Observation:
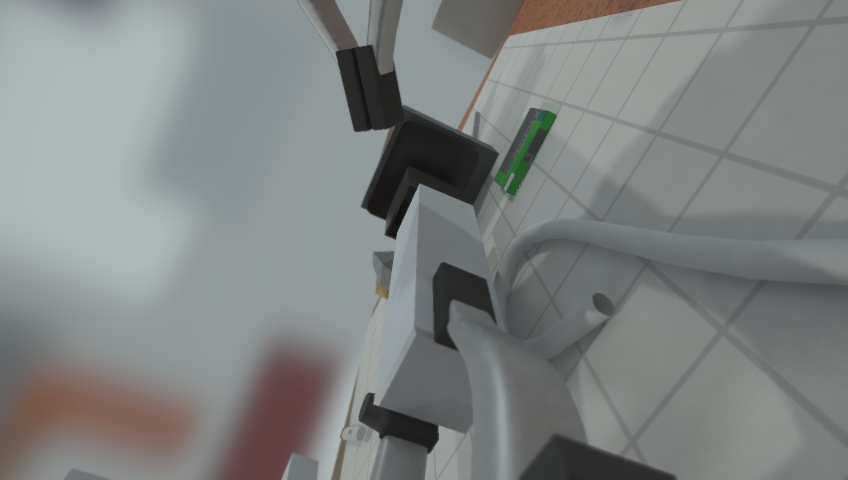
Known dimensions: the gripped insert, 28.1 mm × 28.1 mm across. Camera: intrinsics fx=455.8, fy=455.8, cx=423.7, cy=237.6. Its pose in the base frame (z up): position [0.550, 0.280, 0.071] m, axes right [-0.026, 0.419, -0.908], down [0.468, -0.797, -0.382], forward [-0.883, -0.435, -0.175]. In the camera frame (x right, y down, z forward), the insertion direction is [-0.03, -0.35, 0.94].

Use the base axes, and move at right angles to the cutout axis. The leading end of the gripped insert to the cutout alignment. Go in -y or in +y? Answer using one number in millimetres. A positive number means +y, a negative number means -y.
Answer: -6.5
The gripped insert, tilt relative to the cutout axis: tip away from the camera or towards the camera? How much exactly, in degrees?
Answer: Towards, 4 degrees
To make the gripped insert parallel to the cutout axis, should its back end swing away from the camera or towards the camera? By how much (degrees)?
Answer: Towards, 4 degrees
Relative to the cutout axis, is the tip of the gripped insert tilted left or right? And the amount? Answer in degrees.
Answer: Right, 3 degrees
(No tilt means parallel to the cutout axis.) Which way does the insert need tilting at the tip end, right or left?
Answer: Left
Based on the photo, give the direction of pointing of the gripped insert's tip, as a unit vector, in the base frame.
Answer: [-1.00, -0.06, 0.00]
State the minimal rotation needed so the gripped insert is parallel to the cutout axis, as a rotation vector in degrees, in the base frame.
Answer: [0, 0, 5]
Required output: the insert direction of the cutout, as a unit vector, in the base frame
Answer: [-0.99, -0.14, 0.00]
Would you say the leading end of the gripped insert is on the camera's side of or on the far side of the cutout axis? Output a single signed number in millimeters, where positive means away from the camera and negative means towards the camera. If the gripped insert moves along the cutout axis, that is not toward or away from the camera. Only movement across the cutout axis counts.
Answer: -4.3
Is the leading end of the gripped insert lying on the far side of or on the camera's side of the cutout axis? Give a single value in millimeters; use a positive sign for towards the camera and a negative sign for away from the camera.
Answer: 4.3
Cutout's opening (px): [423, 220]
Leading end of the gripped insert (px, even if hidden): [434, 218]
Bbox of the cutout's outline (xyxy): [387, 185, 460, 254]
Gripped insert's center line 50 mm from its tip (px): [436, 267]
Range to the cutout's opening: 23.7 cm
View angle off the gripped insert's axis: 23 degrees
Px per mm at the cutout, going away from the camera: 1.8
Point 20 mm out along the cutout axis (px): [425, 234]
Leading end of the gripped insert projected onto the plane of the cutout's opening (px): [433, 211]
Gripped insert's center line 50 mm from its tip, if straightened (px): [441, 258]
